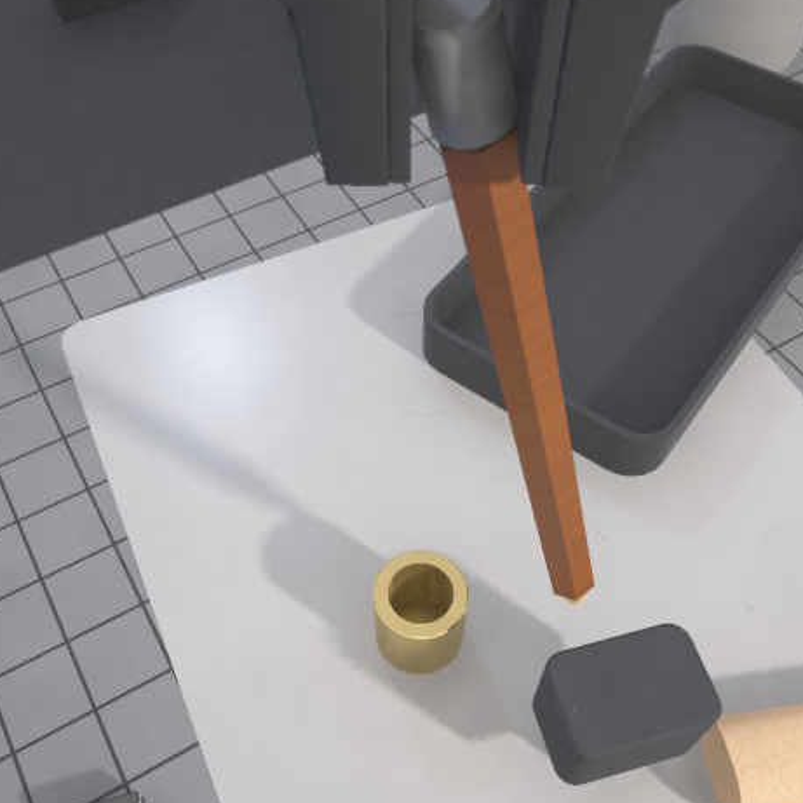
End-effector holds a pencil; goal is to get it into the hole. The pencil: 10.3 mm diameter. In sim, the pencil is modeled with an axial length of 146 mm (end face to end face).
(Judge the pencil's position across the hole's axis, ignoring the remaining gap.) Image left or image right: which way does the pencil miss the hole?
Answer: Image right

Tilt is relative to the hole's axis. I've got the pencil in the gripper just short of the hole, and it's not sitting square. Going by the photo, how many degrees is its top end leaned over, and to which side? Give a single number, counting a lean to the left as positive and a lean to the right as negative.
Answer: 14°

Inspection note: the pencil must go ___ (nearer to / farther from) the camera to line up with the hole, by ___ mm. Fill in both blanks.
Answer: Farther from, 4.9 mm

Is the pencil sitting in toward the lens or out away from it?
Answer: in
